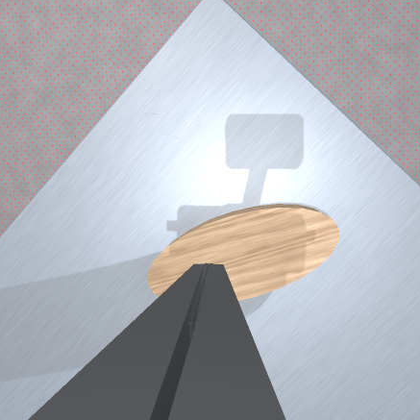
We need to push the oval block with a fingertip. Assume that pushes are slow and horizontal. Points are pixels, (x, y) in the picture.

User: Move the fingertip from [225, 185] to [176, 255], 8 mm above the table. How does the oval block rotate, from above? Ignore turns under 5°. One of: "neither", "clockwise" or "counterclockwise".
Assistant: counterclockwise
